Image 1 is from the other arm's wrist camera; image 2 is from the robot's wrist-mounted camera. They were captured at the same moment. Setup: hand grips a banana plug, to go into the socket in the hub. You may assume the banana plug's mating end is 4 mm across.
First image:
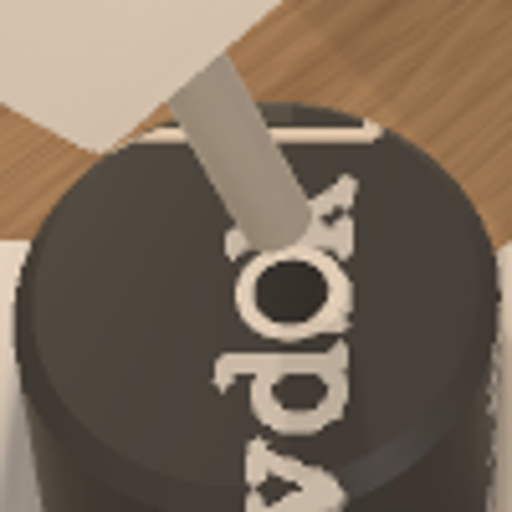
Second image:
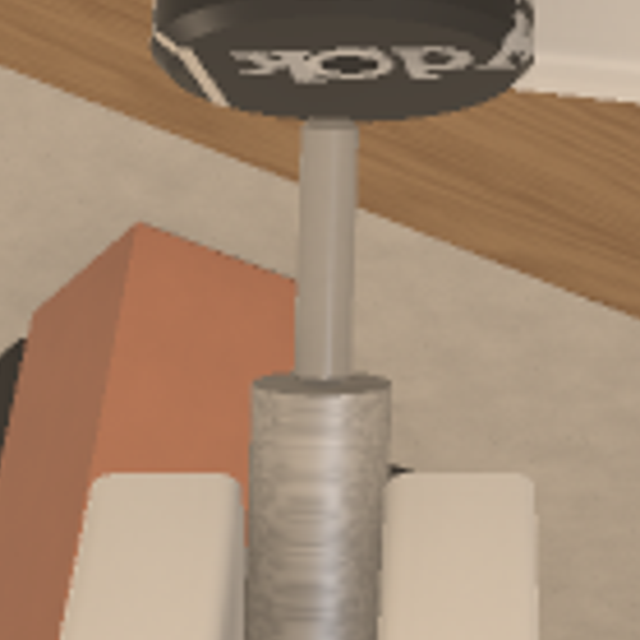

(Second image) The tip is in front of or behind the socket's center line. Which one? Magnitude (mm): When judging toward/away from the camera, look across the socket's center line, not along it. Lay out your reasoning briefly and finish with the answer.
The second image: tip at (330, 119), socket at (349, 64)
The first image: tip at (282, 230), socket at (291, 292)
Let g be the gap along the axis, d the offset away from the second image's camera, and s the offset to the right in the second image
s ≈ -1.2 mm
In the second image it looks 3.8 mm out along the axis: 0.95 g + 0.3 d = 3.8
In the first image it looks -0.3 mm across the axis (right is positive): -0.97 d - 0.25 s = -0.3
Solving: g = 3.8 mm, d = 0.6 mm
Final answer: Behind, 0.6 mm

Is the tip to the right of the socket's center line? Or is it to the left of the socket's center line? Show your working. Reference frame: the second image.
Tip at (330, 119), socket at (349, 64)
Gap along the axis ≈ 3.8 mm
Pushed straight in, it lands at (331, 66)
Its miss has a component of 17.3 px to the left
Scale that way ≈ 14.18 px/mm
Offset = 17.3 / 14.18 = 1.2 mm
Final answer: Left

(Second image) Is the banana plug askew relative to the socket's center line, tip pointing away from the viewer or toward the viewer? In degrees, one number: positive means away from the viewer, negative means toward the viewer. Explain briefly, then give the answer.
If it were straight, the banana plug would be seen about 74° from end-on
It's seen about 93° from end-on
Its back end leans 93 - 74 = 19° away from the viewer, so its tip points toward the viewer
Final answer: -19

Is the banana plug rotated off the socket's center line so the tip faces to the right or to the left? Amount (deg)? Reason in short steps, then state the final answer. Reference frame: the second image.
Tip at (330, 119)
30 mm back along its center line: (316, 562)
If it were straight, that would be at (315, 575)
The difference has a component of 0.0 px to the right
At about 15.09 px/mm, that's 0.0 / 15.09 = 0.0 mm
Its back end leans asin(0.0 / 30) = 0° that way
Final answer: 0 degrees
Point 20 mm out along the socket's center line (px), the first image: (277, 52)
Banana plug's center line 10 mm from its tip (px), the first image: (215, 110)
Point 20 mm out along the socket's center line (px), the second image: (340, 354)
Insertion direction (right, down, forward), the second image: [-0.01, -0.91, 0.42]
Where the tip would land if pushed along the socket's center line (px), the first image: (284, 272)

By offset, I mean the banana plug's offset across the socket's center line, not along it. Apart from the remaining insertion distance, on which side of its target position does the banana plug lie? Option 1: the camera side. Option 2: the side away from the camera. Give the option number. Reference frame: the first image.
2
